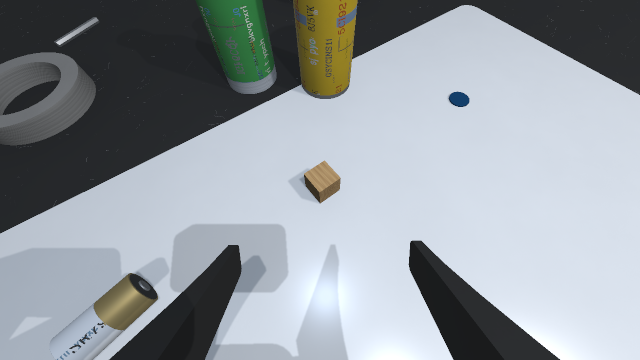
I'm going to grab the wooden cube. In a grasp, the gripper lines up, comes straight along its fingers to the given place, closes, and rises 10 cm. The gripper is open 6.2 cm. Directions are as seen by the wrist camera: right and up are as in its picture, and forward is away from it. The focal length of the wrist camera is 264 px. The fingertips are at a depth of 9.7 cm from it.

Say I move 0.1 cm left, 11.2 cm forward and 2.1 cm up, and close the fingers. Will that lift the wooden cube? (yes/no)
no

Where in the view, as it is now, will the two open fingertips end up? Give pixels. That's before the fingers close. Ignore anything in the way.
(282, 189) and (360, 187)

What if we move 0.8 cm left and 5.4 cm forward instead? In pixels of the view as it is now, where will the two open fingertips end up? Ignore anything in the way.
(254, 229) and (362, 227)

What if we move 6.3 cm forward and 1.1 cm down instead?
(271, 244) and (374, 242)
